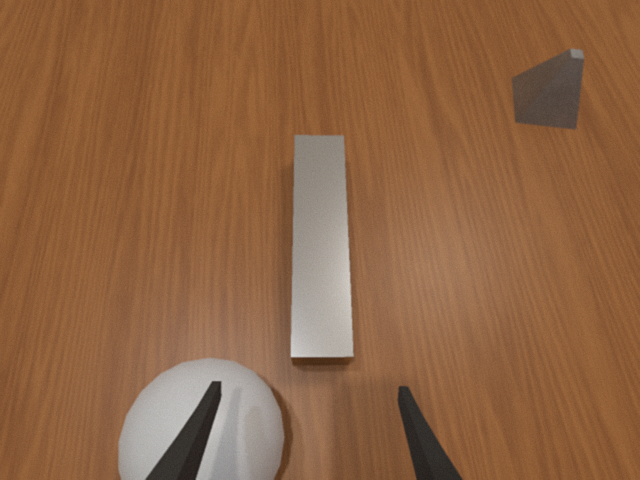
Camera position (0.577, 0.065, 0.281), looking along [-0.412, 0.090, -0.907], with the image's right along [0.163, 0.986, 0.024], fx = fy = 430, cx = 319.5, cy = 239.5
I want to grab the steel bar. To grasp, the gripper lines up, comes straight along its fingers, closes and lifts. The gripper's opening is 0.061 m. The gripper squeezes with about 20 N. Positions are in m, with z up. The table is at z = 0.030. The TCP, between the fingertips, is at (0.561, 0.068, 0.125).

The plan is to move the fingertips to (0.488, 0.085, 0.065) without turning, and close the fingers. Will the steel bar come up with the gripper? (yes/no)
no
